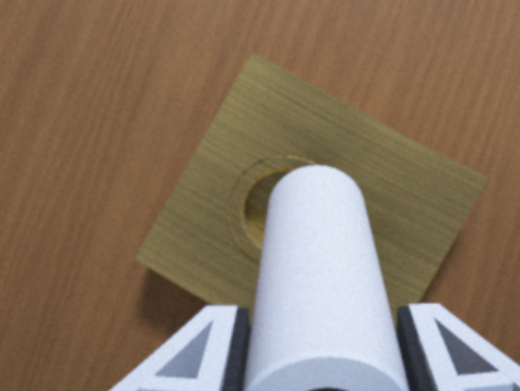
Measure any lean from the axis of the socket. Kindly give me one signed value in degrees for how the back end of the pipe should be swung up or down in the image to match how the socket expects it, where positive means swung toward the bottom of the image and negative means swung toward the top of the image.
-13°
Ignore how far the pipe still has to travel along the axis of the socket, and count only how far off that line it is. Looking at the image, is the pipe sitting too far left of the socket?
No
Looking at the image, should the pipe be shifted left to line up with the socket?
Yes
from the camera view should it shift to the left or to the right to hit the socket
to the left
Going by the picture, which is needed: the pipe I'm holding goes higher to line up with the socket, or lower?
lower
